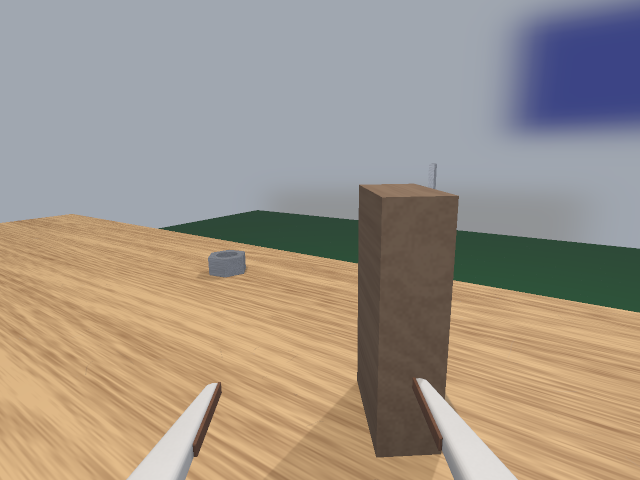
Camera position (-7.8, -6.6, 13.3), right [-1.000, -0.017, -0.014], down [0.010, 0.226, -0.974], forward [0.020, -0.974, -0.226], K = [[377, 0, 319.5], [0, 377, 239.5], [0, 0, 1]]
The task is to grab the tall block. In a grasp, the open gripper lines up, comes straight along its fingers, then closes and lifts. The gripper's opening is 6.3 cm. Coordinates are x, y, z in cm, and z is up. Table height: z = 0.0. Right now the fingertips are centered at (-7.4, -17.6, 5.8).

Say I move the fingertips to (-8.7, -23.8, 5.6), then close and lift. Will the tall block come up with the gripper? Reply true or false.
false

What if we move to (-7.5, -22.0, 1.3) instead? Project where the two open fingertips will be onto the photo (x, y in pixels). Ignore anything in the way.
(254, 415) and (389, 412)

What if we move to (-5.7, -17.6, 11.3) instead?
(148, 223) and (360, 219)

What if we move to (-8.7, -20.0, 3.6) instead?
(272, 400) and (428, 396)

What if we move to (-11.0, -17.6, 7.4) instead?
(328, 341) and (525, 336)
